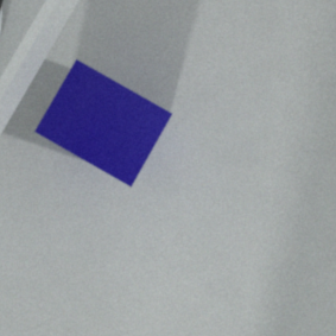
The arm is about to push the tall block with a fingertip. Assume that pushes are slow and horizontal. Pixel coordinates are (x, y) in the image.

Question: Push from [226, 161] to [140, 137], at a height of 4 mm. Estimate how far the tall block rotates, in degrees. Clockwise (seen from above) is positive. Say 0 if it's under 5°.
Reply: 0

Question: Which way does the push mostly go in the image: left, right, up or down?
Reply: left
